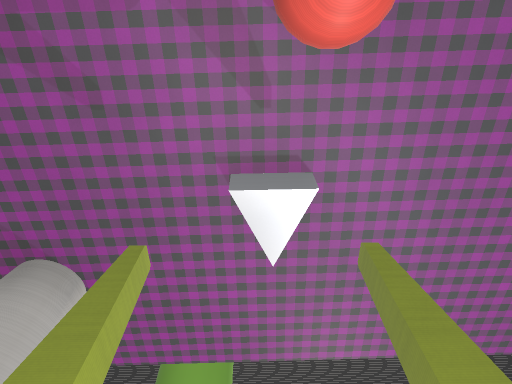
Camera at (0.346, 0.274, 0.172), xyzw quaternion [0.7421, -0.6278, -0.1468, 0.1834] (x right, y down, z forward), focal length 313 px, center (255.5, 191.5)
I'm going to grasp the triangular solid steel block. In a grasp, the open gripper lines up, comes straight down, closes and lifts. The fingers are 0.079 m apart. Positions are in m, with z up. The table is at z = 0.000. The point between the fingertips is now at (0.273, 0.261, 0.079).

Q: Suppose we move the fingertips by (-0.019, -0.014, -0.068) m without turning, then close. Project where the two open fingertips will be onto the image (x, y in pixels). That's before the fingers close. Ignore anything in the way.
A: (204, 210) and (336, 209)

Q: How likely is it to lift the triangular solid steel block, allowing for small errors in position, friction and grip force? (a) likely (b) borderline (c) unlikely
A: a

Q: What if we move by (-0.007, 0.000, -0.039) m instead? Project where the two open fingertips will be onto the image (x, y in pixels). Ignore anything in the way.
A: (171, 216) and (330, 214)

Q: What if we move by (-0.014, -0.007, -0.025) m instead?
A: (178, 245) and (347, 243)

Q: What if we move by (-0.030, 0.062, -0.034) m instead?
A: (41, 243) and (200, 241)
